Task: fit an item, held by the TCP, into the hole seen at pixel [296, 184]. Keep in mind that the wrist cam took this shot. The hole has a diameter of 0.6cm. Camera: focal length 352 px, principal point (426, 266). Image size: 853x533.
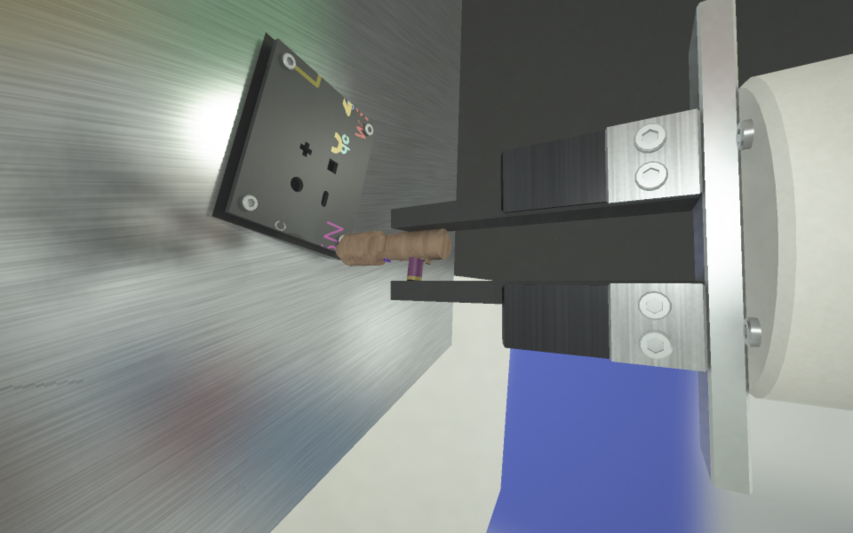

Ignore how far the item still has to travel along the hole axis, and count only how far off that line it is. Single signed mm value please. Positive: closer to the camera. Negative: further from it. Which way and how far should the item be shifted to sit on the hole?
5
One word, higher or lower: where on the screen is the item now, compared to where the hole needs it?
lower
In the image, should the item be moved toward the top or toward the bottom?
Top
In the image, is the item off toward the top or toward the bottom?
Bottom
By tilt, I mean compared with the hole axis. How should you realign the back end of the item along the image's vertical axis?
Tilt it down
